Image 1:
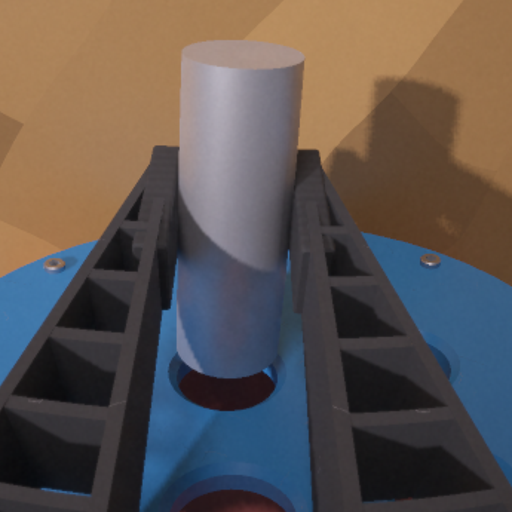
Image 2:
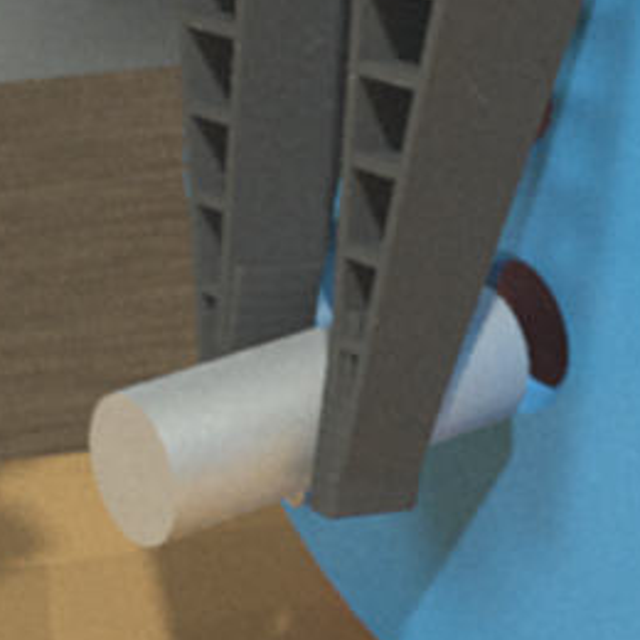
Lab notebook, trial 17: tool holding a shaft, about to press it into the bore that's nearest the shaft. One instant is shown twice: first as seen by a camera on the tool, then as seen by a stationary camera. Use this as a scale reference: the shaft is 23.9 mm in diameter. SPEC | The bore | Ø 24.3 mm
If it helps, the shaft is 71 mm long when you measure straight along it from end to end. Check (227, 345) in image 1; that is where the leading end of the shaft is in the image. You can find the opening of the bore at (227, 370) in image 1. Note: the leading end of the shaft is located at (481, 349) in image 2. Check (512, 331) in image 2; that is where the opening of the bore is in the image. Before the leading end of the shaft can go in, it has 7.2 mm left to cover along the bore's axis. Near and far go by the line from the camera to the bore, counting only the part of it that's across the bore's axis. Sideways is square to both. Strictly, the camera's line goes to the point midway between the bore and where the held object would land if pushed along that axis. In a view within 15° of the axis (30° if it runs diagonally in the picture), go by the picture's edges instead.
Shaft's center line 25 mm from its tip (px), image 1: (232, 257)
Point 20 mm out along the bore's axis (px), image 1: (227, 306)
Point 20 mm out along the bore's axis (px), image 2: (424, 362)
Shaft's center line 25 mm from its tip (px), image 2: (366, 389)
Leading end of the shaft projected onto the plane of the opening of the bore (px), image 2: (512, 338)
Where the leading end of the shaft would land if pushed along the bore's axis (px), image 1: (227, 367)
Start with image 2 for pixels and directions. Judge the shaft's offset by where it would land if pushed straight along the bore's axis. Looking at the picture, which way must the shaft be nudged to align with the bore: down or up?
Up
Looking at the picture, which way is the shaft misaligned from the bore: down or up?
Down
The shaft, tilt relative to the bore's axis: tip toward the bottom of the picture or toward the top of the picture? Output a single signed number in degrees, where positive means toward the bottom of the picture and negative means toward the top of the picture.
0.8
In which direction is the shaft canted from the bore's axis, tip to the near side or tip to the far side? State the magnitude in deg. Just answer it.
1.9° to the near side
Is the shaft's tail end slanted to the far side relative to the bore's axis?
Yes
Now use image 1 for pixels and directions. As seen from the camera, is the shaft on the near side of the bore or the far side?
far
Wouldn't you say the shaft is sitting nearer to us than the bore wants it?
No
